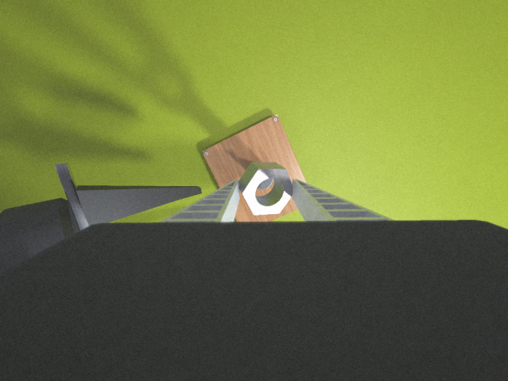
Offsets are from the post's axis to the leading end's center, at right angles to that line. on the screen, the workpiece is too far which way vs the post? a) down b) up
a
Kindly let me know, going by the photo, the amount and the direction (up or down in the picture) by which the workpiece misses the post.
Down, 3 mm
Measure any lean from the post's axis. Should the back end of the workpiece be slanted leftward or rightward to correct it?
It should be slanted leftward.
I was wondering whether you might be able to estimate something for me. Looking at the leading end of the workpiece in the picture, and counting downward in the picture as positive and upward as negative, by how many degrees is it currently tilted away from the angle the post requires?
-13°
